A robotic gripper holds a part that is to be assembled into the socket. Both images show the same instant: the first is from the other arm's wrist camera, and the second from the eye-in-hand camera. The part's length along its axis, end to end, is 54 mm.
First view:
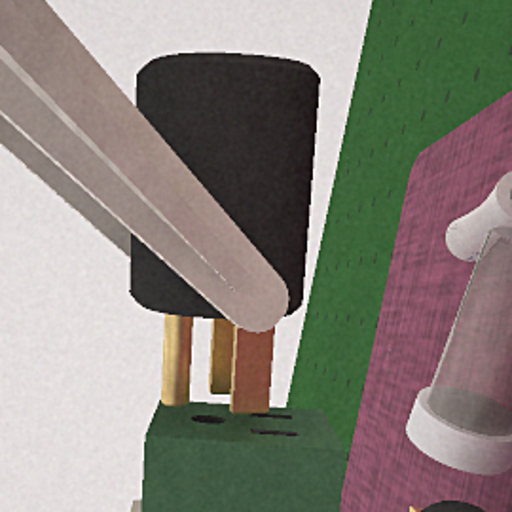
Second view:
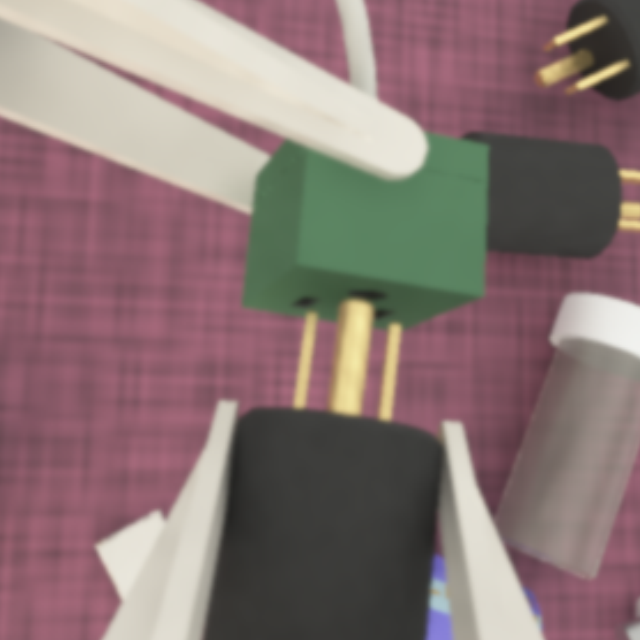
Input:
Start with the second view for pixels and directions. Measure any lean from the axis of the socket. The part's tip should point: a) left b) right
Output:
a
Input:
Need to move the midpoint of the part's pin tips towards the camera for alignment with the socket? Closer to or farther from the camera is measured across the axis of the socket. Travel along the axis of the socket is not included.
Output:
no
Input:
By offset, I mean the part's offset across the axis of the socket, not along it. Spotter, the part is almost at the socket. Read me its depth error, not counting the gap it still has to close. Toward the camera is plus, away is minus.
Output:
+6 mm
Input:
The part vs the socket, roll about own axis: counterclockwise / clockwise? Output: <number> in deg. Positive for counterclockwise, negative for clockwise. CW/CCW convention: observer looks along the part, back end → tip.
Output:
18
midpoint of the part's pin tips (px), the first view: (208, 403)
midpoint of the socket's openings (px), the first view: (242, 421)
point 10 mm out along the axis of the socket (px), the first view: (246, 364)
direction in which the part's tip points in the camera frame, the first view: [-0.04, 0.98, 0.21]
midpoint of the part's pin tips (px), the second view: (354, 313)
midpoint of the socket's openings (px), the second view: (353, 302)
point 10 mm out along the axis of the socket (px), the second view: (349, 365)
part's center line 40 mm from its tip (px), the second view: (319, 596)
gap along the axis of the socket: 3 mm
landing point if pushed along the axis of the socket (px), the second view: (356, 292)
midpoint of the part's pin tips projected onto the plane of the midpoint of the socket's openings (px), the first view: (207, 421)
